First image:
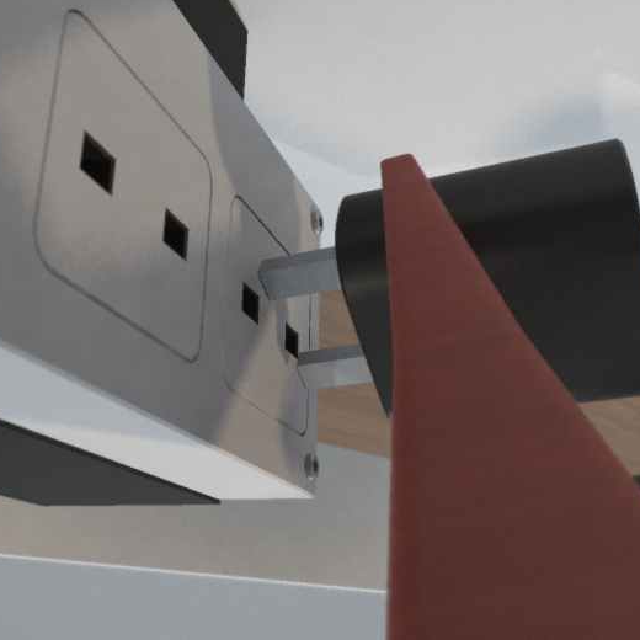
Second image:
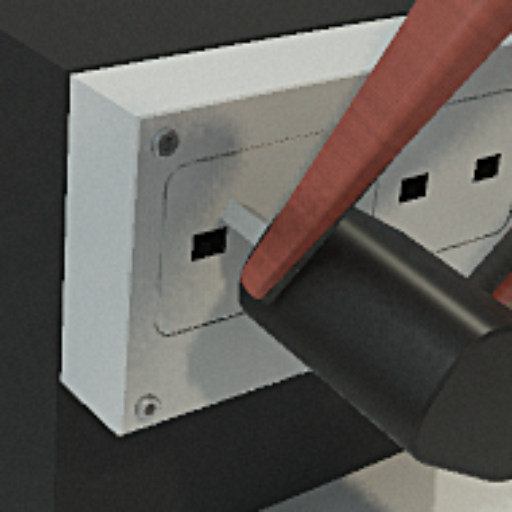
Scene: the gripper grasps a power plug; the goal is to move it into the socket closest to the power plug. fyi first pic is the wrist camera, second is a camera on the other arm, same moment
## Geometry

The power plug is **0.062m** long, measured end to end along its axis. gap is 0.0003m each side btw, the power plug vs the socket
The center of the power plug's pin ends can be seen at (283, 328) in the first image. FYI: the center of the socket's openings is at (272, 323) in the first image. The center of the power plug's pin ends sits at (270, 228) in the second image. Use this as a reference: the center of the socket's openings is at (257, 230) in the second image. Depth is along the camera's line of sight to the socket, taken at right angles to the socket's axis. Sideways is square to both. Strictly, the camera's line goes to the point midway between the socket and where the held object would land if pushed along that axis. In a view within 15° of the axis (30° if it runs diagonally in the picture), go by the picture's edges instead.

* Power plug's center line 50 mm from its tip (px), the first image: (564, 281)
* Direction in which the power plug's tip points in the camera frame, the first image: [-0.93, 0.16, 0.34]
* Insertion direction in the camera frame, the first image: [-0.93, 0.09, 0.36]
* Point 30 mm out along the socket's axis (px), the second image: (362, 302)
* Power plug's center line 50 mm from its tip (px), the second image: (456, 372)
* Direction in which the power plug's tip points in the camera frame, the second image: [-0.55, -0.47, 0.70]
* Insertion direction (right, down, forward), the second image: [-0.55, -0.40, 0.74]
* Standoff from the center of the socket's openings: 3 mm
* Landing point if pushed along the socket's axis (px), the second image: (262, 222)
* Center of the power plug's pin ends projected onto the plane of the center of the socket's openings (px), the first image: (270, 329)
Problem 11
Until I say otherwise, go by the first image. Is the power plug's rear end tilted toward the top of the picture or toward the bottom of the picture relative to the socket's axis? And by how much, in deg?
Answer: Up, 4°
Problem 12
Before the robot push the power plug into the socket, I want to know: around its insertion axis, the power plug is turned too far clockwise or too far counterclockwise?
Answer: Too far clockwise
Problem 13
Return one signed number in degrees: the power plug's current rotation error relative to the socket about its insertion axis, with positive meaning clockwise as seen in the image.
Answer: 32
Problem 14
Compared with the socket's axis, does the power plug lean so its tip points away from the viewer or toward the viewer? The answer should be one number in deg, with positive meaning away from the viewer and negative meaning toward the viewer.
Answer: -1
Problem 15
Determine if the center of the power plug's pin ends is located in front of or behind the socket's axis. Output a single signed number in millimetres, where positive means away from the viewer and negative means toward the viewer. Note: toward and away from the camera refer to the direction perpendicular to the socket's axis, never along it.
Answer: -2
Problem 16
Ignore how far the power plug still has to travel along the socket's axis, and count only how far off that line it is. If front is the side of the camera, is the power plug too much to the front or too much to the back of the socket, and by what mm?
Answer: Too much to the front, 2 mm.
